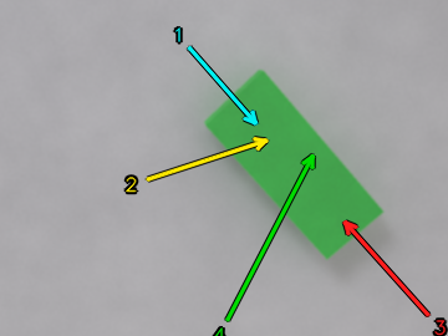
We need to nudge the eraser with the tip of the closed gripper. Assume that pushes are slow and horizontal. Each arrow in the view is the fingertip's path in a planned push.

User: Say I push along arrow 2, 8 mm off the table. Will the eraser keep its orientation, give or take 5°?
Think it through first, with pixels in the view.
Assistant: The push goes from [148, 179] to [265, 140].
In the view, it goes mostly right.
The center of mass is at [293, 166].
The push's line passes above the center of mass.
Pushing right, above the center of mass, turns it clockwise.
Answer: No.
